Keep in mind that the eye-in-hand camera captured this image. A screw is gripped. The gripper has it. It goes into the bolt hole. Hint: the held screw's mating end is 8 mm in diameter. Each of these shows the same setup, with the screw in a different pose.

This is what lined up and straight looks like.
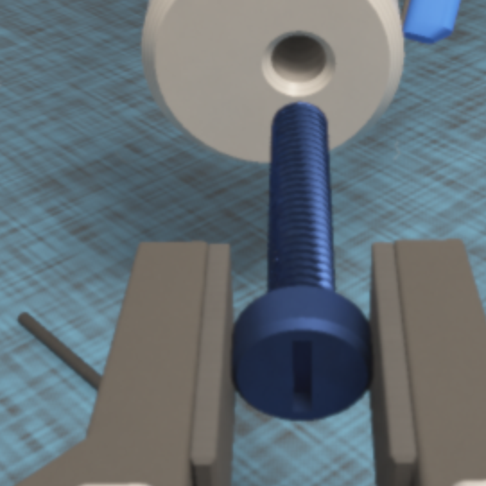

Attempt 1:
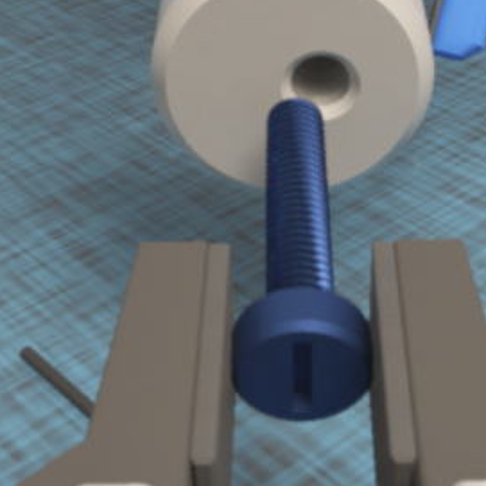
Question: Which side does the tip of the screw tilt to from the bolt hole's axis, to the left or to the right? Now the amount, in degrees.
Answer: 0°
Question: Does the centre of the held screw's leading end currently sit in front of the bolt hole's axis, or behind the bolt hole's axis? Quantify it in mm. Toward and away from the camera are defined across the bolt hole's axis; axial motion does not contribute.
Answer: behind, 3 mm

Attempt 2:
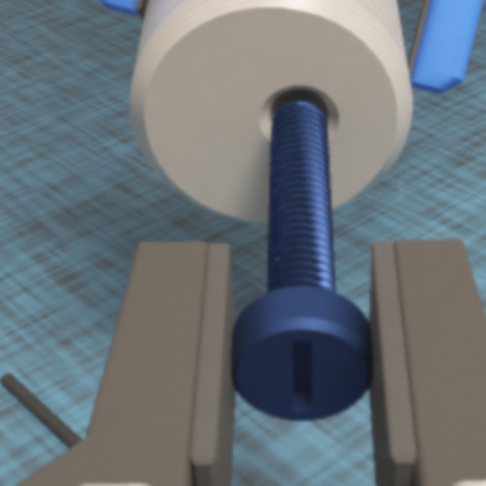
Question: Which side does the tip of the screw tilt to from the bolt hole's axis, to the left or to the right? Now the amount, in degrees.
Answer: 0°
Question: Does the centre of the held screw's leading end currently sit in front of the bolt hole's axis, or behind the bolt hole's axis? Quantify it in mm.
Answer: 0 mm
